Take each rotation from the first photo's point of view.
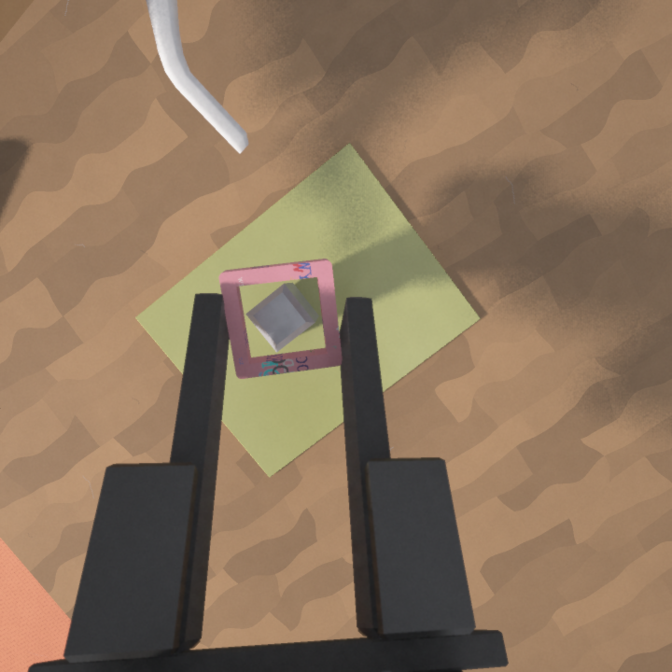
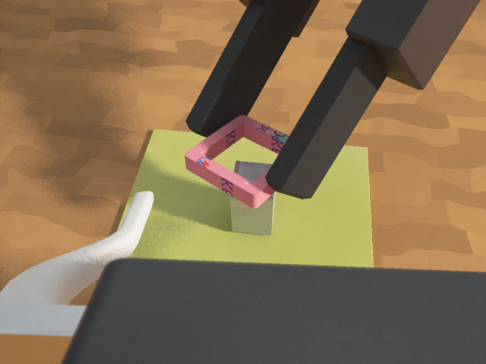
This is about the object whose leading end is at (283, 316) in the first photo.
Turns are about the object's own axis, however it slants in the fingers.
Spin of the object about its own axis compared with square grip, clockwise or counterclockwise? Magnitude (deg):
Counterclockwise, 9°
